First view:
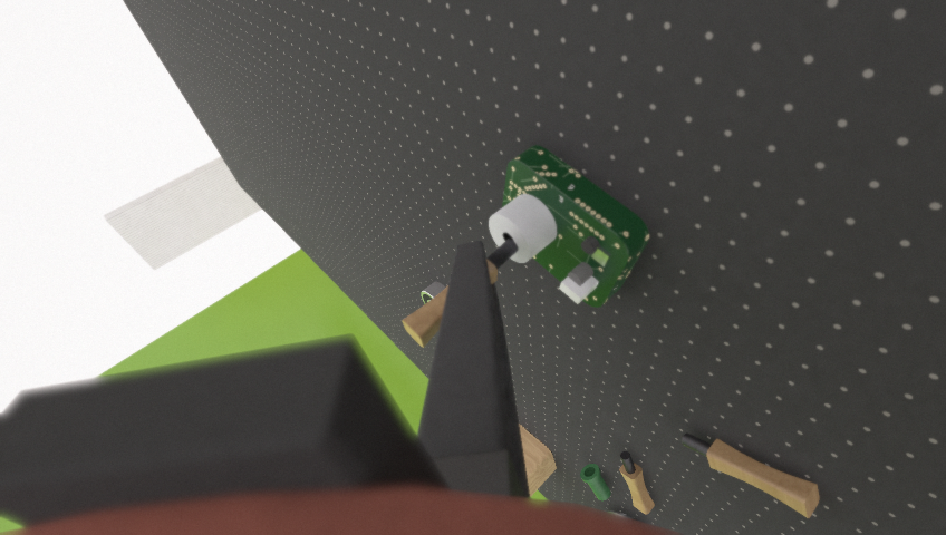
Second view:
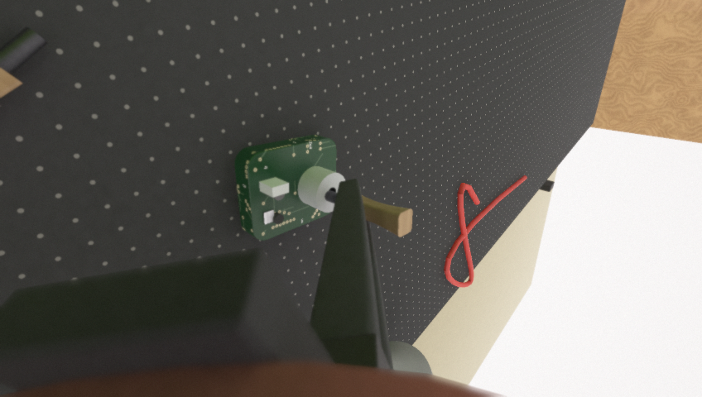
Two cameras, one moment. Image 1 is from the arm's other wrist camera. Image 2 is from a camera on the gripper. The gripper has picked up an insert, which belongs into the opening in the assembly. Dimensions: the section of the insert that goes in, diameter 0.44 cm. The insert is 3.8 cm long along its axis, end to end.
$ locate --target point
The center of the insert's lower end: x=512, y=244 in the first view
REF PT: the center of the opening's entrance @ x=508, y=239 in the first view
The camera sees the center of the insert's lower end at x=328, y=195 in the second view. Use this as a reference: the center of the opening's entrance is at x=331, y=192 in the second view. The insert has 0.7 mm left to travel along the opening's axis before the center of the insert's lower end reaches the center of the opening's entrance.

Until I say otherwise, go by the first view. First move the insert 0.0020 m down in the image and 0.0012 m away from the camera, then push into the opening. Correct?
No. That move goes the wrong way. Swing the insert's back end 3° up in the image and 3° toward the camera, pivoting on its tip. Shift the insert 0.0020 m up in the image and 0.0012 m away from the camera. Then guide it straight in.
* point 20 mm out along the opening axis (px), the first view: x=456, y=279
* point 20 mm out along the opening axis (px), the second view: x=369, y=208
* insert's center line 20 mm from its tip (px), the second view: x=365, y=208
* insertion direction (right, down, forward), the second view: [-0.73, -0.29, 0.62]
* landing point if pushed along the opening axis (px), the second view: x=327, y=195
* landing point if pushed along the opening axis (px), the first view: x=514, y=243
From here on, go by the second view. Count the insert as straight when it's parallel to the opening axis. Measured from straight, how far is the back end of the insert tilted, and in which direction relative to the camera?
4°, toward the camera
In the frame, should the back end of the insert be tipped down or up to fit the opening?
down
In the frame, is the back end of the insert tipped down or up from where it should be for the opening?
up
